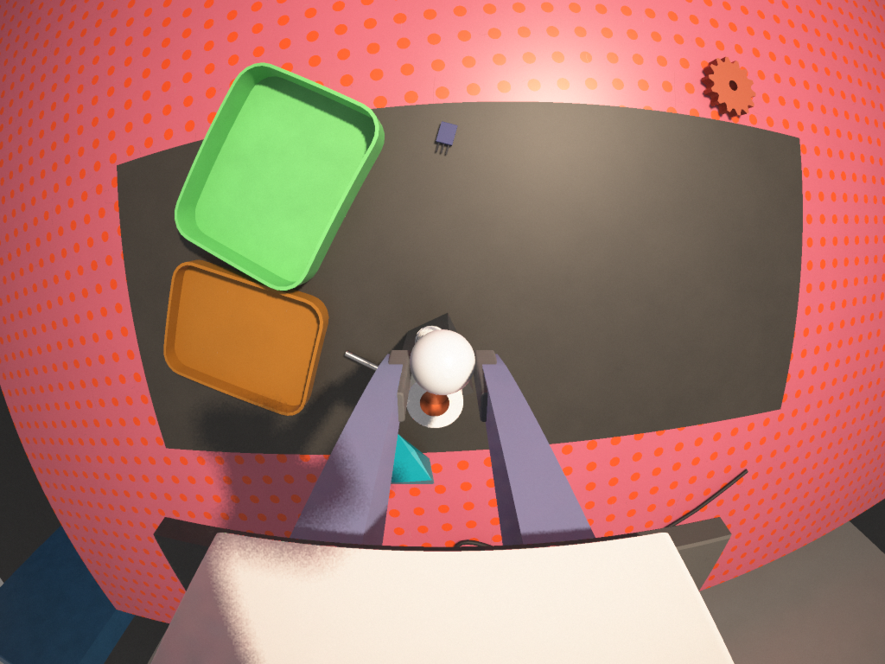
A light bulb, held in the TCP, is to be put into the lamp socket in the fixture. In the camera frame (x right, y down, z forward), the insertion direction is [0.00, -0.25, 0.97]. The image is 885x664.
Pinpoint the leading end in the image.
(430, 340)
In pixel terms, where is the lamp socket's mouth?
(434, 403)
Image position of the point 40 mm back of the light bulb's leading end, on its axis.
(448, 372)
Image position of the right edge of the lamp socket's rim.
(449, 404)
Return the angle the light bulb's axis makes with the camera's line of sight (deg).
18 degrees
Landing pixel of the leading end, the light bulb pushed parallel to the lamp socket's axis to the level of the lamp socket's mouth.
(431, 330)
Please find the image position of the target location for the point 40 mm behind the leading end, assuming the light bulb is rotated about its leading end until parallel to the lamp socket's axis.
(427, 373)
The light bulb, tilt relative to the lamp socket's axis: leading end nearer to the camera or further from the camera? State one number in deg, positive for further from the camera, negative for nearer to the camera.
1
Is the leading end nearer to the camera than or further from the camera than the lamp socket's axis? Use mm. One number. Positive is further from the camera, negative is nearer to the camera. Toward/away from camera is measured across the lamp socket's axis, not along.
-36.6
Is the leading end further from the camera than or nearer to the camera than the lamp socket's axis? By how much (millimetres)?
Nearer, 36.6 mm
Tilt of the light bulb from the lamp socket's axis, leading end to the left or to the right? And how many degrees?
Left, 10 degrees
